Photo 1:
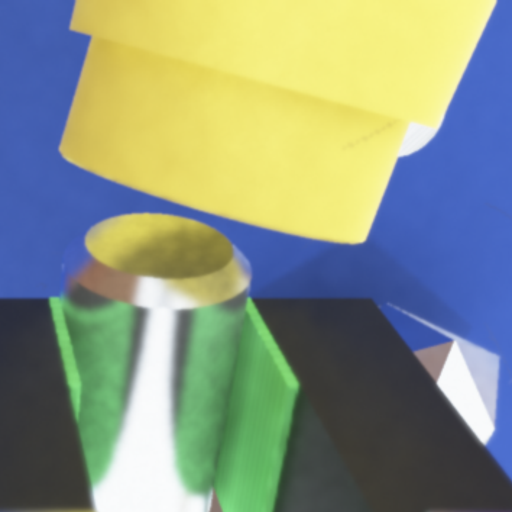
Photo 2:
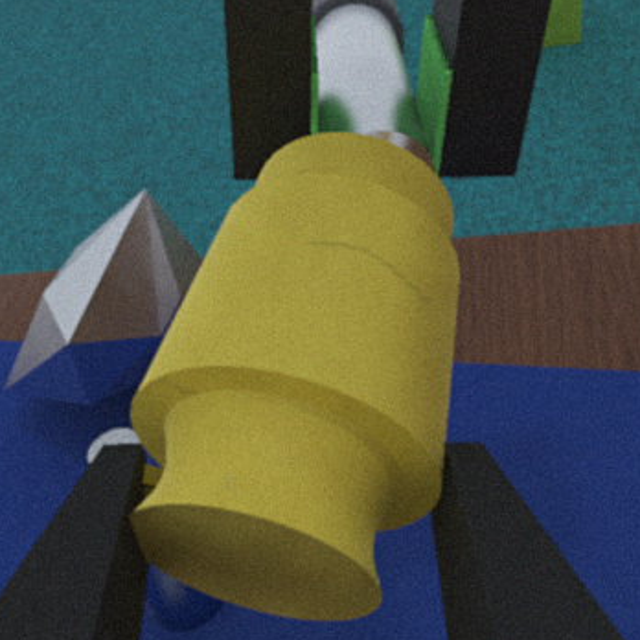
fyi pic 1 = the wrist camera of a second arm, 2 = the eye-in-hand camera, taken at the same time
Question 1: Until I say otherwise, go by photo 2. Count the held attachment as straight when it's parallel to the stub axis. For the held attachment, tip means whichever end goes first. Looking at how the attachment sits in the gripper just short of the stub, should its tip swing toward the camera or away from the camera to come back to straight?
Its tip should swing 11° away from the camera.

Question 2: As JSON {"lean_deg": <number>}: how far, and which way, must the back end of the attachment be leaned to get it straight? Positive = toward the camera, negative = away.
{"lean_deg": 11}

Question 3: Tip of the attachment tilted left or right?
Right

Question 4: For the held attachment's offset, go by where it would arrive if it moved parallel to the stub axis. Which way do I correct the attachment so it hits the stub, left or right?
right

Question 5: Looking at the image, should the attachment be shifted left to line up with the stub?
No

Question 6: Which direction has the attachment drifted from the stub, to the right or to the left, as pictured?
It has drifted to the left.
